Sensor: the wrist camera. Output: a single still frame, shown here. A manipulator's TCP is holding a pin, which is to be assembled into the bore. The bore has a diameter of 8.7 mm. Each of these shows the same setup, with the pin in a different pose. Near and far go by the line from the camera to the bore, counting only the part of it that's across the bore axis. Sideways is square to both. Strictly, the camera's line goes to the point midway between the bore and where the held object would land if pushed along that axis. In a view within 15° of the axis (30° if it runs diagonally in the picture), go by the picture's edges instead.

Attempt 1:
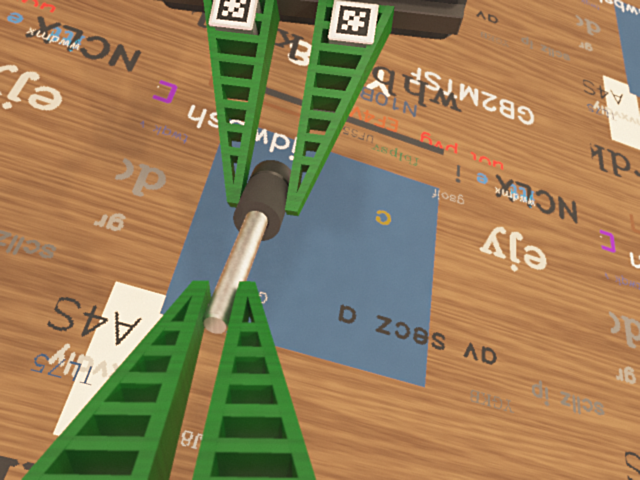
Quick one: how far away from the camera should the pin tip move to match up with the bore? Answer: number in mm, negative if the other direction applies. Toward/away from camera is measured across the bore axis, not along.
10

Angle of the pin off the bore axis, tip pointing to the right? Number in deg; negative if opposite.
0.2

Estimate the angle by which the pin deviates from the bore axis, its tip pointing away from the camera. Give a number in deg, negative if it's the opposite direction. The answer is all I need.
0.0

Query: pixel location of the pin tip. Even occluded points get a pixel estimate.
(256, 219)

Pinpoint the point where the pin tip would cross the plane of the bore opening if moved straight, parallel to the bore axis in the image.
(264, 199)

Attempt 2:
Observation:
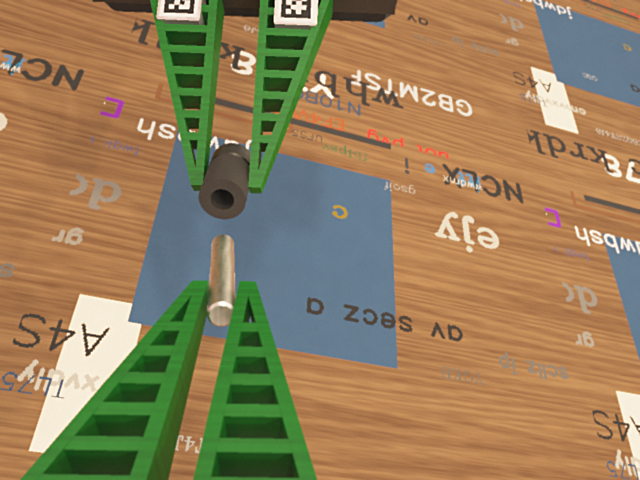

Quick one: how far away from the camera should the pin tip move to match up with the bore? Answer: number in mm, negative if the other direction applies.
-2

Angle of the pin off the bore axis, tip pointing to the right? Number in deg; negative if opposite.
-4.8

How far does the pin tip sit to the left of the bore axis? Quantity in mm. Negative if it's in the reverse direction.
-4

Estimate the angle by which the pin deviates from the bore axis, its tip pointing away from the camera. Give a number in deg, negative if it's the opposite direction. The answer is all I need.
14.9

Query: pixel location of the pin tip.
(222, 243)

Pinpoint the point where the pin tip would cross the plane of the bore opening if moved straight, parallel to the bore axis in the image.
(232, 207)

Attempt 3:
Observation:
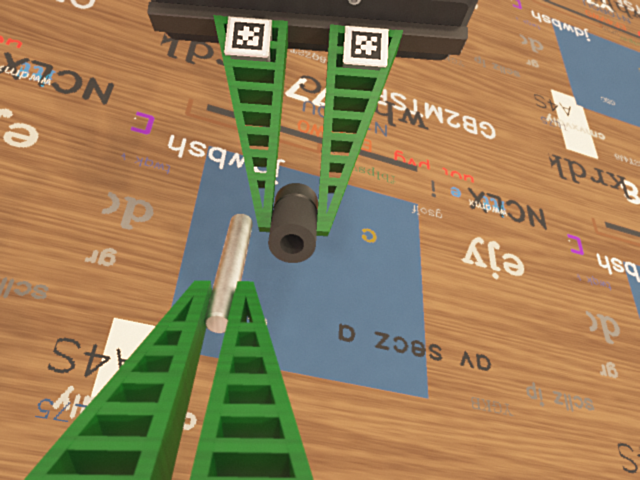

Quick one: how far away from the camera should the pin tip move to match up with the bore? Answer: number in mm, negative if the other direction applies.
12

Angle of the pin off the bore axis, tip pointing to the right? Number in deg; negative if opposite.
-0.1

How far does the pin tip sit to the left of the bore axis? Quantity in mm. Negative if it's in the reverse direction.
18

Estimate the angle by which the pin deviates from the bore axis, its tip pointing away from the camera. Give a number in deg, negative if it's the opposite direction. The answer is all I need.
0.0

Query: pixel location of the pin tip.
(241, 222)

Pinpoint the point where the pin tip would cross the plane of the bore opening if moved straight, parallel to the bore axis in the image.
(245, 206)

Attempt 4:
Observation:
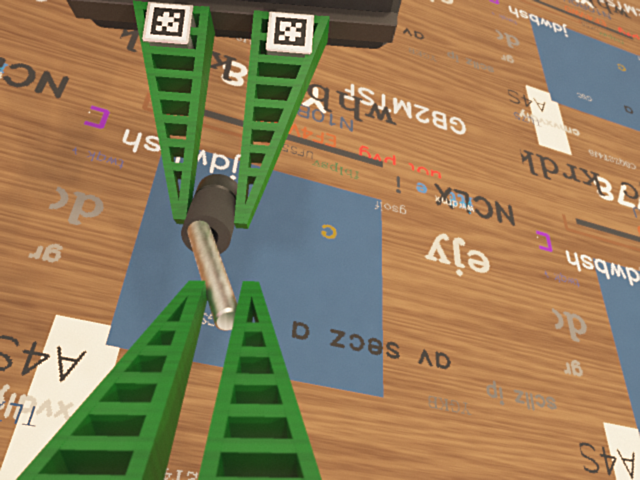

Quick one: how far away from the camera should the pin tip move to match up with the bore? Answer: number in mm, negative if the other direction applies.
7

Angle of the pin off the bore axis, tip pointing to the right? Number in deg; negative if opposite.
-17.7

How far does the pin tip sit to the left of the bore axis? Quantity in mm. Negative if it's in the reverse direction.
3

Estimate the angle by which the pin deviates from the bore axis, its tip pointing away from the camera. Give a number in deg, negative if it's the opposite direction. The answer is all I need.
10.0

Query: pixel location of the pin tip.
(198, 229)

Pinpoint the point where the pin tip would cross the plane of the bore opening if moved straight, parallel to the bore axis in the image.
(202, 218)
